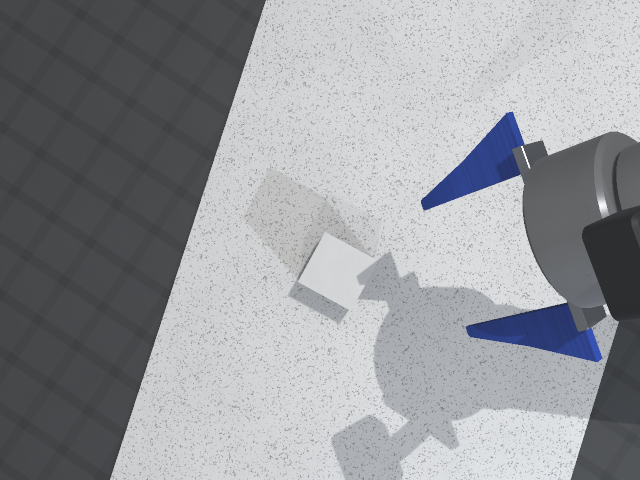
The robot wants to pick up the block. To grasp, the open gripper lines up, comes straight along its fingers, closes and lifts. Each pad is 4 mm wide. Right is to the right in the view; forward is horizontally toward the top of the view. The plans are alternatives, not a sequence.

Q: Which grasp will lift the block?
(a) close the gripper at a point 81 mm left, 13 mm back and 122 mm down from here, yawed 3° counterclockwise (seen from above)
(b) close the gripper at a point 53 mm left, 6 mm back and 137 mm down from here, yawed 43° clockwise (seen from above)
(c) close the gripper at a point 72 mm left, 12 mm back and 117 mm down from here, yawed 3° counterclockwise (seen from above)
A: (b)
